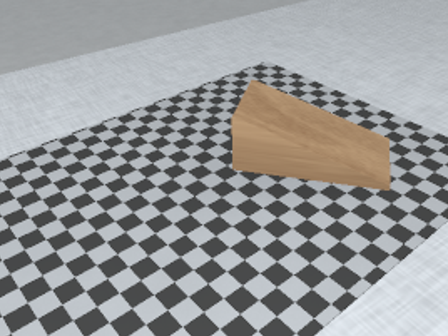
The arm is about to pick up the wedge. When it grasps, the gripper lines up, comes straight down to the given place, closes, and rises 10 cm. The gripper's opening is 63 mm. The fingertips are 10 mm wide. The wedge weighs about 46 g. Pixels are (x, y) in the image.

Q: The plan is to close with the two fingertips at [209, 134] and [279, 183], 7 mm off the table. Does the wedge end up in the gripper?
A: No.
